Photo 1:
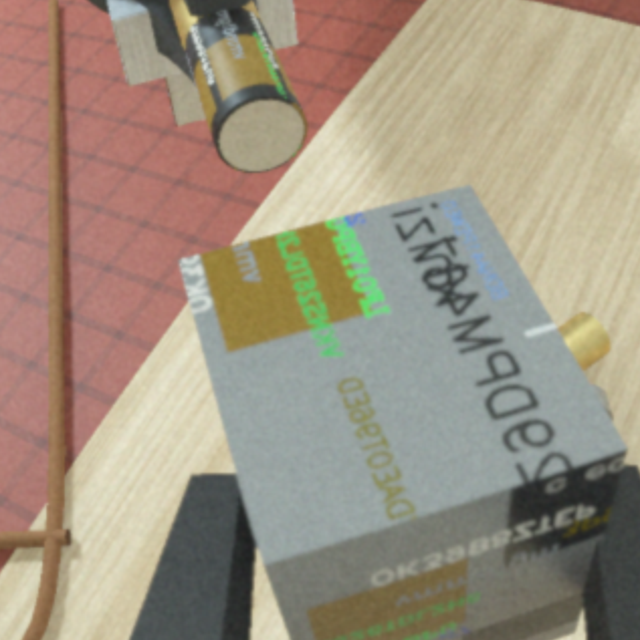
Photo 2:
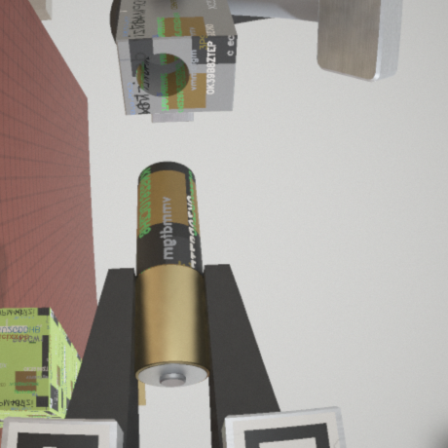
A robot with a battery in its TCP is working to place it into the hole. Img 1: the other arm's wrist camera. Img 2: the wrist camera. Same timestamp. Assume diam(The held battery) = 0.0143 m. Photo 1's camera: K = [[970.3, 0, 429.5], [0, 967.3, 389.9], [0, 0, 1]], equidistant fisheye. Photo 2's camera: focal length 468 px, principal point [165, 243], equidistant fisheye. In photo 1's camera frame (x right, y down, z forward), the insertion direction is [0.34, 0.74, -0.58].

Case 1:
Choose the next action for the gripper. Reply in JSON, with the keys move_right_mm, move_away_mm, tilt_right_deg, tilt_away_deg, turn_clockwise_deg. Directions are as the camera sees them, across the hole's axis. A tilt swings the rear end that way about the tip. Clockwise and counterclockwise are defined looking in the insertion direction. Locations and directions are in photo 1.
{"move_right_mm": 0.0, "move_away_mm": 0.2, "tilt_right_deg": 0, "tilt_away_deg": 0, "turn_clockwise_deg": 0}
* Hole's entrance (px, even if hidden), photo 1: [352, 363]
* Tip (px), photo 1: [261, 136]
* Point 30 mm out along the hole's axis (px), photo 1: [289, 204]
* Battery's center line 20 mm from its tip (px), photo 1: [236, 69]
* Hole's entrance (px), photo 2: [162, 75]
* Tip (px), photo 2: [166, 180]
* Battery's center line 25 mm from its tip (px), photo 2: [169, 265]
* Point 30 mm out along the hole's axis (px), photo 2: [164, 136]
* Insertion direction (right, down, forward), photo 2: [-0.02, -0.81, 0.59]
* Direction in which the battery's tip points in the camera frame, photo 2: [-0.02, -0.81, 0.59]
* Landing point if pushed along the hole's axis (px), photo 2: [163, 75]
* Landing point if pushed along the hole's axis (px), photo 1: [352, 362]
